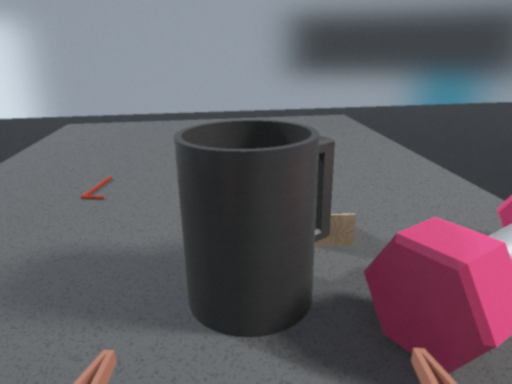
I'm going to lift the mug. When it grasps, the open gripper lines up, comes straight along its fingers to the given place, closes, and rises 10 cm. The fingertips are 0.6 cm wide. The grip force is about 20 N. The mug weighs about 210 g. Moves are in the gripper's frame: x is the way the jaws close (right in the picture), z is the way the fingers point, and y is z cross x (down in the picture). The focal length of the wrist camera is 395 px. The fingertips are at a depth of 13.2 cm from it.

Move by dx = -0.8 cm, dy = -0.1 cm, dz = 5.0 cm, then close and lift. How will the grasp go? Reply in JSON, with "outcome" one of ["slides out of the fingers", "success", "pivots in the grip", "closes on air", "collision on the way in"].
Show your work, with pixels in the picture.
Open fingertips: (135, 272) and (354, 271)
Their height above the table: 4.4 cm
Way in: clear.
Between the pads: nothing. They close 0.8 cm short of it.
Answer: {"outcome": "closes on air"}
